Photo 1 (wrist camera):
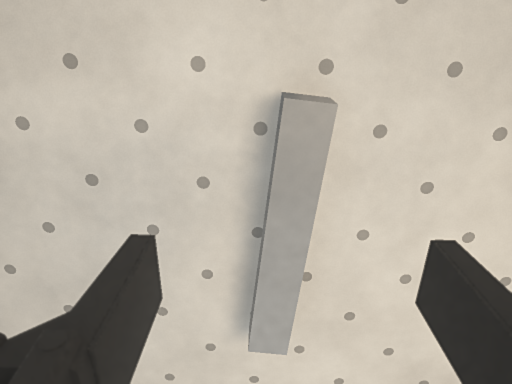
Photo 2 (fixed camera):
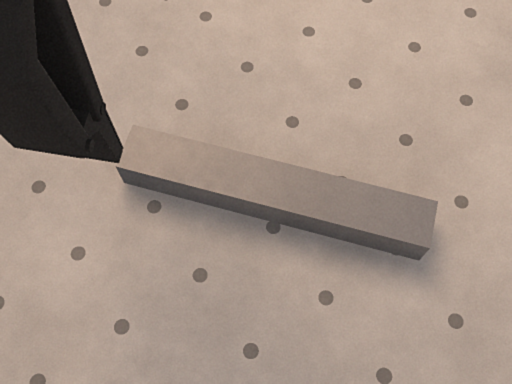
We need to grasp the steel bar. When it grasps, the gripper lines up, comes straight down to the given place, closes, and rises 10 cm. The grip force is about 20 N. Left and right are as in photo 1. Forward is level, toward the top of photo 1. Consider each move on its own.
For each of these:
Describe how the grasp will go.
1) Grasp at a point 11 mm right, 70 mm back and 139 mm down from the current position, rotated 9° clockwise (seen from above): It's held firmly, and lifts cleanly.
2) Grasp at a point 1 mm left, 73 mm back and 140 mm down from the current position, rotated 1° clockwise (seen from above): It's held firmly, and lifts cleanly.
